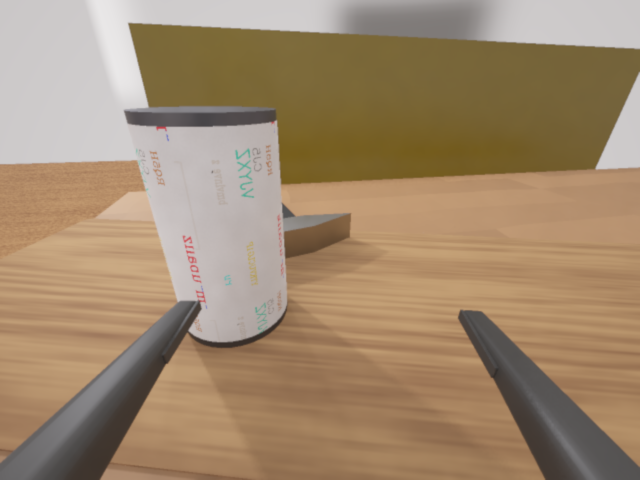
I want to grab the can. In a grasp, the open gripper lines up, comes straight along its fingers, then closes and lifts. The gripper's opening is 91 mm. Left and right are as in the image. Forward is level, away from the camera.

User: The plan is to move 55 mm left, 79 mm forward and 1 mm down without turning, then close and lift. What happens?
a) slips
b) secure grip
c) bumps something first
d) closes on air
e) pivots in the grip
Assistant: b

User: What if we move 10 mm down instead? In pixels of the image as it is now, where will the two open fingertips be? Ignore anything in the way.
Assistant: (206, 324) and (452, 334)

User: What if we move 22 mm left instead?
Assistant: (140, 304) and (396, 313)

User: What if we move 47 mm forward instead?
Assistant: (236, 242) and (416, 247)

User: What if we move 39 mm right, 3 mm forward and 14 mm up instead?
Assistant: (310, 268) and (581, 276)
